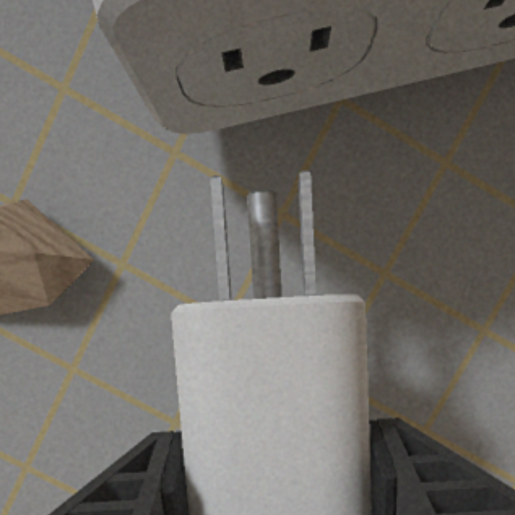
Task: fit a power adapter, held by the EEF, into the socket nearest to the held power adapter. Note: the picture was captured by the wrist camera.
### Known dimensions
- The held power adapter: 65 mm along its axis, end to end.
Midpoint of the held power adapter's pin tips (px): (260, 184)
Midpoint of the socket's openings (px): (276, 63)
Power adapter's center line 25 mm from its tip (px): (270, 350)
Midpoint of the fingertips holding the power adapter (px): (277, 465)
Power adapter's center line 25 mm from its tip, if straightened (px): (295, 346)
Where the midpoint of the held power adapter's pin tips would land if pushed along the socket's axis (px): (236, 70)
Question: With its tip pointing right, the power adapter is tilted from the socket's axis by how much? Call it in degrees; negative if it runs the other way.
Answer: 9
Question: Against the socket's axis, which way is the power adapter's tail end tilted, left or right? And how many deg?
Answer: Left, 9°
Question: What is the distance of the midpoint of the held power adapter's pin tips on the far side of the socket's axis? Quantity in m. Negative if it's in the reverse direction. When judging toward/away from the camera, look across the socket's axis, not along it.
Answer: -0.0014
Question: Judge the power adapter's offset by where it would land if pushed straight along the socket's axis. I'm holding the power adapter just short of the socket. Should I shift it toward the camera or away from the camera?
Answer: I should shift it away from the camera.
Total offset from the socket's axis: 0.0061 m
